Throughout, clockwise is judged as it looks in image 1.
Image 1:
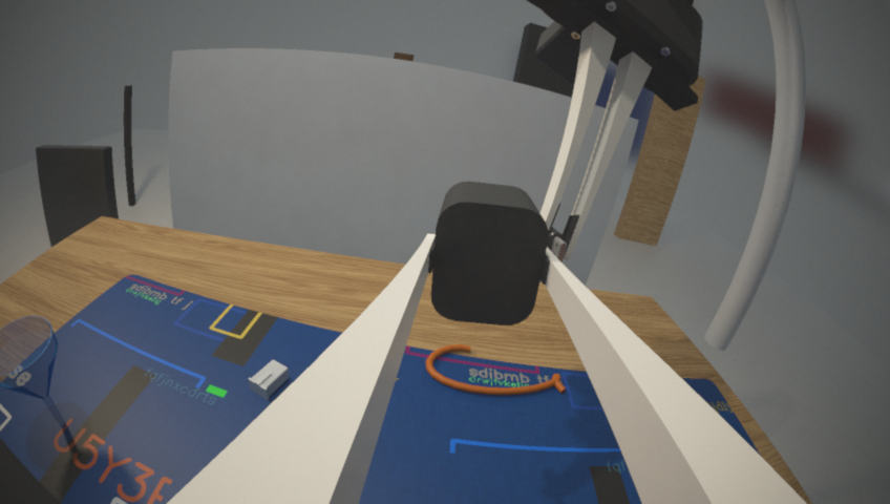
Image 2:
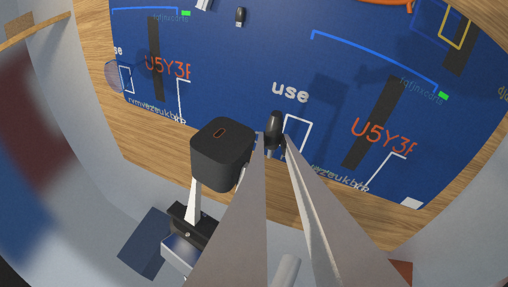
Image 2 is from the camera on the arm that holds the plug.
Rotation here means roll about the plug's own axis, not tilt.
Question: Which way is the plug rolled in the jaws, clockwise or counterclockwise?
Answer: Counterclockwise
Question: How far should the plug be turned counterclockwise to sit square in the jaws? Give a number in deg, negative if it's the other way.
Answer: -18
